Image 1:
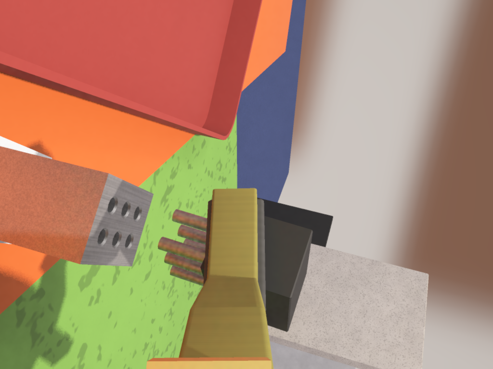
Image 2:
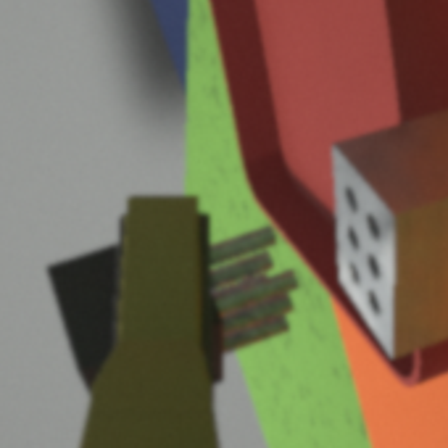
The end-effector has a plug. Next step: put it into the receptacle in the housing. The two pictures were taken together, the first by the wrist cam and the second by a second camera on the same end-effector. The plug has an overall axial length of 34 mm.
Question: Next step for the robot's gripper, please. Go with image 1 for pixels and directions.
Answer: Tilt the plug's rear end 2° up in the image, pivoting on its tip. Turn it 23° counterclockwise, as seen from its rear end. Shift the plug 1.1 mm up in the image and 0.8 mm closer to the camera. Then push it straight in.
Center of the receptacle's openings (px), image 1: (121, 224)
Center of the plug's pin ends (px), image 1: (173, 243)
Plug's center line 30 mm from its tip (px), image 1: (285, 279)
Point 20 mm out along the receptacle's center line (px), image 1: (192, 244)
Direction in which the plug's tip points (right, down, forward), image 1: [-0.94, -0.26, 0.22]
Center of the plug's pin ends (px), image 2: (280, 280)
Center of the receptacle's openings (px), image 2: (363, 252)
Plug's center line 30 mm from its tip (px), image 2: (97, 342)
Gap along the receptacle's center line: 14.9 mm
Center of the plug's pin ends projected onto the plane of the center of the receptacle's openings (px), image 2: (366, 252)
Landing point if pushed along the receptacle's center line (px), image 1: (121, 229)
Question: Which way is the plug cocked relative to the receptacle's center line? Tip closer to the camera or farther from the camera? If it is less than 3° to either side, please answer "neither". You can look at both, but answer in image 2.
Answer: neither
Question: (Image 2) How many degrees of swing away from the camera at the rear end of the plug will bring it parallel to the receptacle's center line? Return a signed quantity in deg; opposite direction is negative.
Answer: 1
